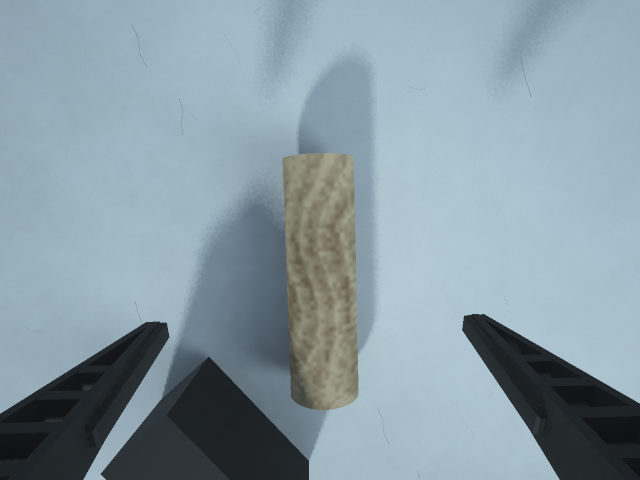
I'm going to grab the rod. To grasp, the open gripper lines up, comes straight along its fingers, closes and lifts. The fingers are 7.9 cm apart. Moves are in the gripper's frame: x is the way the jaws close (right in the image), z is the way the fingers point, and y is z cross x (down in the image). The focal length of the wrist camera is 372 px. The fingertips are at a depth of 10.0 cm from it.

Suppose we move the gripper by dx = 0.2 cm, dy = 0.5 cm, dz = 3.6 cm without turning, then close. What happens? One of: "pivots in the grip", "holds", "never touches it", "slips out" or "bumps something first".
holds

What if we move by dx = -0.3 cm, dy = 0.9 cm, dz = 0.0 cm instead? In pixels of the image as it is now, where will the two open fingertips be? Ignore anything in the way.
(162, 357) and (447, 350)

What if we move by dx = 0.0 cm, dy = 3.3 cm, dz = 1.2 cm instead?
(196, 395) and (436, 389)

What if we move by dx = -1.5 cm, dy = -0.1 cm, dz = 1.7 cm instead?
(139, 297) and (393, 291)

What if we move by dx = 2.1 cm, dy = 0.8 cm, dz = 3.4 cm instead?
(264, 294) and (481, 289)
